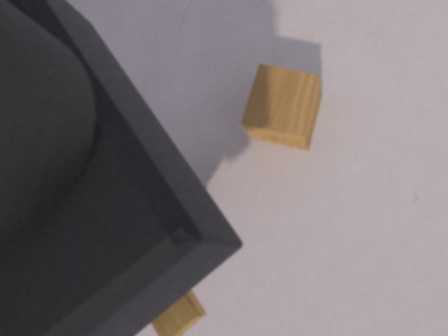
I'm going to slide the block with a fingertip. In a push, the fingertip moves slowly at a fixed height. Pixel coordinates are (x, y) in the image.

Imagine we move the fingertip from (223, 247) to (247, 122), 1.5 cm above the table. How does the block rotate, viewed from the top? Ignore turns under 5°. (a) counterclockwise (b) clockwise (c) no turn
b

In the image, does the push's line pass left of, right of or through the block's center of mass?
Left of it
